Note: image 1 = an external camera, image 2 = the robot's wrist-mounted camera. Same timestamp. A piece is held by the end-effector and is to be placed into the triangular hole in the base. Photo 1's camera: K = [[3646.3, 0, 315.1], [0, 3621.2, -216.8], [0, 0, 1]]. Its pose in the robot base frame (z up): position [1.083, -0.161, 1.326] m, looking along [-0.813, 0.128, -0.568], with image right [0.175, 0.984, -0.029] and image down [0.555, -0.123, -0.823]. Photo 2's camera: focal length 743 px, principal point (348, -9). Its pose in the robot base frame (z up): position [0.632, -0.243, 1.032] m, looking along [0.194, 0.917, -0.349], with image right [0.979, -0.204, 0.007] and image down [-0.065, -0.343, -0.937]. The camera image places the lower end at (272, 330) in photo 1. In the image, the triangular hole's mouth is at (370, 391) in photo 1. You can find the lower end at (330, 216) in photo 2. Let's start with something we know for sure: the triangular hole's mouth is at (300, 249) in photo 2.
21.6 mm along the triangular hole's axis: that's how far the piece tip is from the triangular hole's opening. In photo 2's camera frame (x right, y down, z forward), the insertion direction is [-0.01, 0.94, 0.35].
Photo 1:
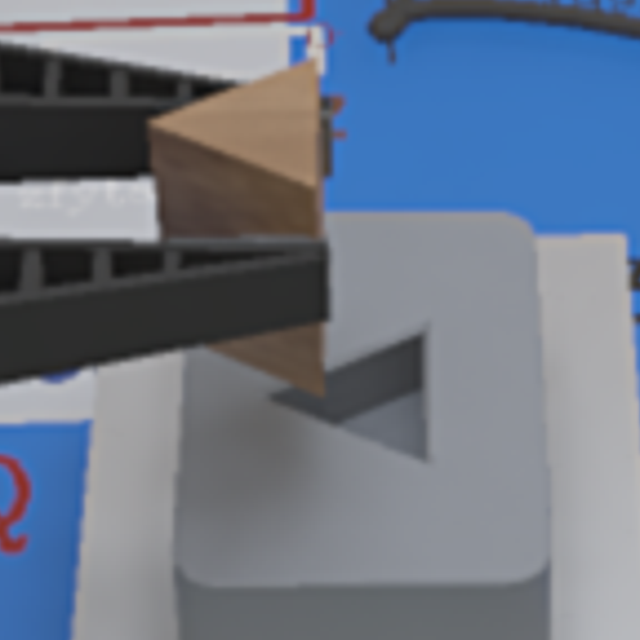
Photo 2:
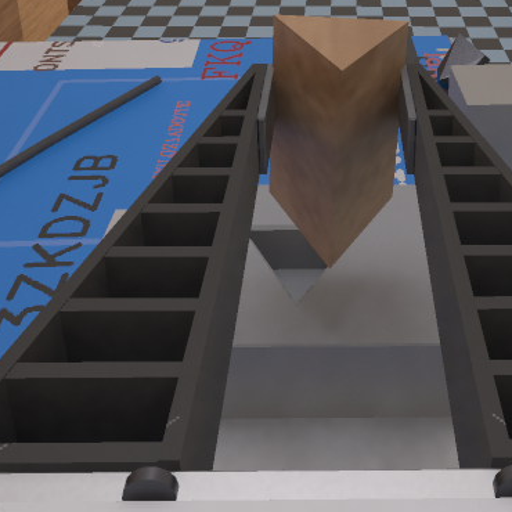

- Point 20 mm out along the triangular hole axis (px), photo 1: (368, 302)
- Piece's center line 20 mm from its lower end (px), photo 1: (267, 241)
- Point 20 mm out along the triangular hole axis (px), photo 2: (298, 183)
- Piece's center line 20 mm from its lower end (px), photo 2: (335, 141)
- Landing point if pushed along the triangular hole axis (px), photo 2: (330, 291)
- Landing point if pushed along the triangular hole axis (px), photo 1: (277, 427)

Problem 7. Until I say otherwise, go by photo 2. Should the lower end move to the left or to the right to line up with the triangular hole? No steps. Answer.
Left

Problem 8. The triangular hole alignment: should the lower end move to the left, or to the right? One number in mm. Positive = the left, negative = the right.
7.5

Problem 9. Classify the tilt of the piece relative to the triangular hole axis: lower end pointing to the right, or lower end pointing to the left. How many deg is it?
3° left

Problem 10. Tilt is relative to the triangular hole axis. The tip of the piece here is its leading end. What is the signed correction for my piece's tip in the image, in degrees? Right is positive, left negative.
3°

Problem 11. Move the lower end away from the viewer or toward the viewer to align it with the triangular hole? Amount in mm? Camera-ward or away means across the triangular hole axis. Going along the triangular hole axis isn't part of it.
15.5 mm away

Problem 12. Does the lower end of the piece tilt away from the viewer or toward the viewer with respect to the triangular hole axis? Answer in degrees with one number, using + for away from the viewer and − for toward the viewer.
0

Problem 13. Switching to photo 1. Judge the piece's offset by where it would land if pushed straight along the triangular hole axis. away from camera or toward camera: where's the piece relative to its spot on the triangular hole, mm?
toward camera, 7.4 mm

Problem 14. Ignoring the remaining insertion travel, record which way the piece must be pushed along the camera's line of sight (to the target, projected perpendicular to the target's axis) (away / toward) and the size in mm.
Away, 7.4 mm
